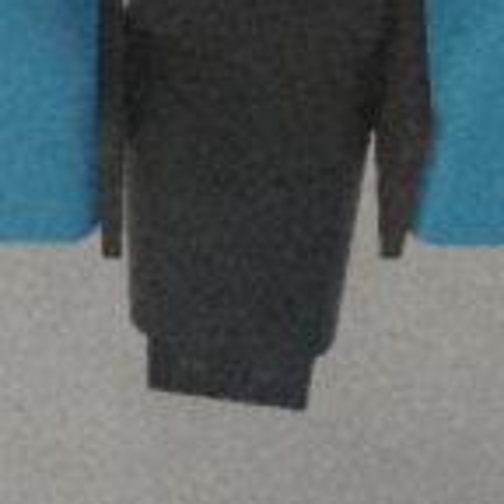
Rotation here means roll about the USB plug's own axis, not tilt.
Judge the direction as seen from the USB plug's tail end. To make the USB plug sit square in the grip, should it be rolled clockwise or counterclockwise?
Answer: Counterclockwise
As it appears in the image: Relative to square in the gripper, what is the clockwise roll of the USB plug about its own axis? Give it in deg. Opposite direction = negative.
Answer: 9.0
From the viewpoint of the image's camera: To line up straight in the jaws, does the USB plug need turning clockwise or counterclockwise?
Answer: Counterclockwise
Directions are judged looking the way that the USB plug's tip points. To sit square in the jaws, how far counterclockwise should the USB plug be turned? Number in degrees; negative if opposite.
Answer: 9.0
